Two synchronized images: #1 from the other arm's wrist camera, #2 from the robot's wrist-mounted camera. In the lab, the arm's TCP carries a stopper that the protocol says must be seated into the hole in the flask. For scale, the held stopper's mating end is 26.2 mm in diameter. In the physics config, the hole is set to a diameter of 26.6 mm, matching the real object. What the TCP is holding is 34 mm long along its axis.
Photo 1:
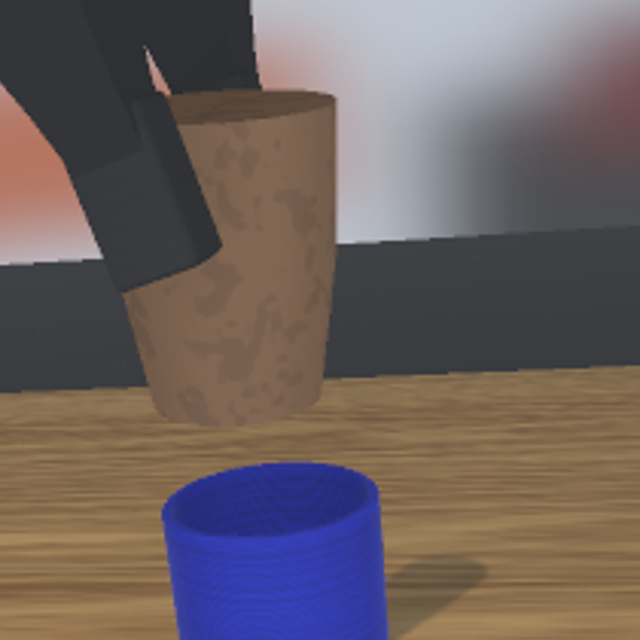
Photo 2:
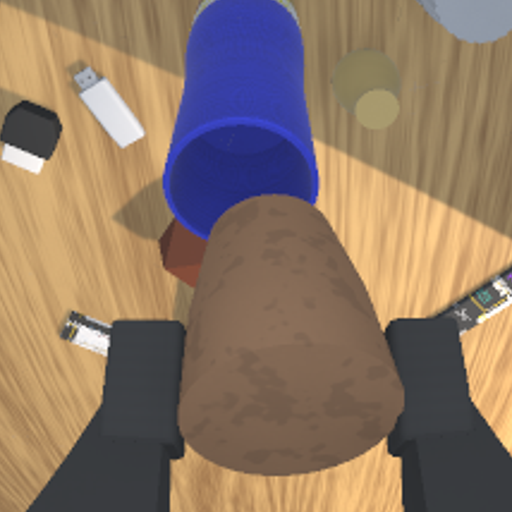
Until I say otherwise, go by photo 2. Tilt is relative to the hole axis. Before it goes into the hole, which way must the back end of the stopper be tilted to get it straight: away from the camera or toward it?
The back end must be tilted 3° away from the camera.
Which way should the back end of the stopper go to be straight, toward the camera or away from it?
Away from the camera, by 3°.
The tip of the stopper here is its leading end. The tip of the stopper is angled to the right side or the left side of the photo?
It is angled to the left side.
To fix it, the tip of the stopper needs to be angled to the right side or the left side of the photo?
It needs to be angled to the right side.
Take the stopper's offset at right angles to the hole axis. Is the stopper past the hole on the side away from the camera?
Yes
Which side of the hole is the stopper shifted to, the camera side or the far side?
The far side, 1.4 mm.
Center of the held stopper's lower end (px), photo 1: (237, 396)
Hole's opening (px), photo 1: (269, 497)
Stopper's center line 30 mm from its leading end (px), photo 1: (216, 146)
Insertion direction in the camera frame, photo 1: [0.09, 0.91, 0.41]
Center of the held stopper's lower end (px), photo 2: (271, 247)
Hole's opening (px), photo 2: (240, 188)
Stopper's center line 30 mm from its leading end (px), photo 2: (289, 392)
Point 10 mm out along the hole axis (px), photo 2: (239, 221)
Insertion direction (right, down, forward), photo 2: [0.00, -0.60, 0.80]
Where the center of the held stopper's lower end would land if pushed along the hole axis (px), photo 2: (269, 194)
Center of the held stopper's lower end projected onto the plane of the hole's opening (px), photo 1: (250, 511)
